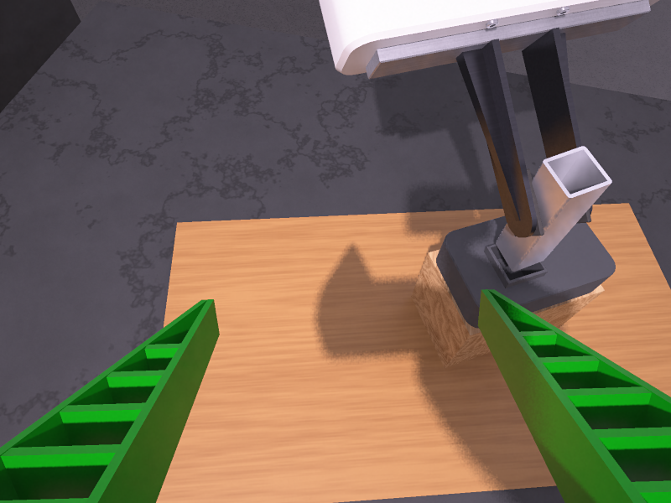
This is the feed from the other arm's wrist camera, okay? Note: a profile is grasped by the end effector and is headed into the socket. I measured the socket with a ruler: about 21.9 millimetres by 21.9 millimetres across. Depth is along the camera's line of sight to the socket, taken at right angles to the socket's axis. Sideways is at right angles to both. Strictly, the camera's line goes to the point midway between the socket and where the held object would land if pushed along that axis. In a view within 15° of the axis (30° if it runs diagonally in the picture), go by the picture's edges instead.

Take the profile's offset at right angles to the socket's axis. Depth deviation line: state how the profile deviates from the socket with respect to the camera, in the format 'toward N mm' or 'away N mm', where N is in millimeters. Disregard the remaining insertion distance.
away 2.0 mm
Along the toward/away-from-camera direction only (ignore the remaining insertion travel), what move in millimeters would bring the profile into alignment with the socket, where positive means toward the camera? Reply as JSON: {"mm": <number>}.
{"mm": 2.0}
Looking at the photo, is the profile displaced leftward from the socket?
Yes
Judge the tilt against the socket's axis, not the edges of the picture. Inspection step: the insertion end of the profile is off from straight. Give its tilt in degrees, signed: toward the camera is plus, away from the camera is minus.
-7°
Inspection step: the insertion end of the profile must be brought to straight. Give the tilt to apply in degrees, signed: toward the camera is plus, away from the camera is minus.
7°
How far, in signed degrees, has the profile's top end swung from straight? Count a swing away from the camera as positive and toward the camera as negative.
-7°
